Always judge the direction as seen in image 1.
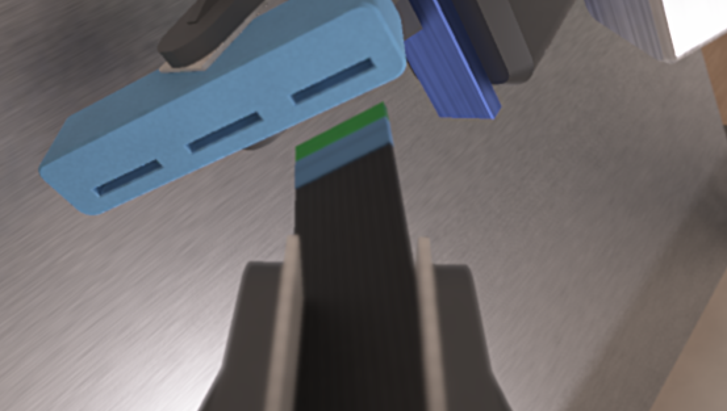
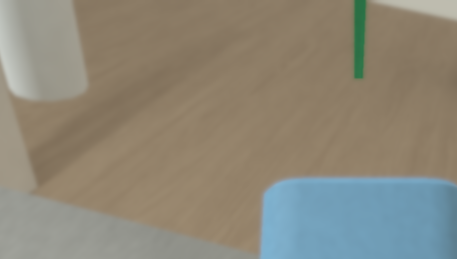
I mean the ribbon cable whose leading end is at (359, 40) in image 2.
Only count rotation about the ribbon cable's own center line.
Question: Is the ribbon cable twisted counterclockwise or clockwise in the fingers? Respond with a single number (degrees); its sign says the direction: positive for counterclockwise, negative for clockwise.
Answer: 30
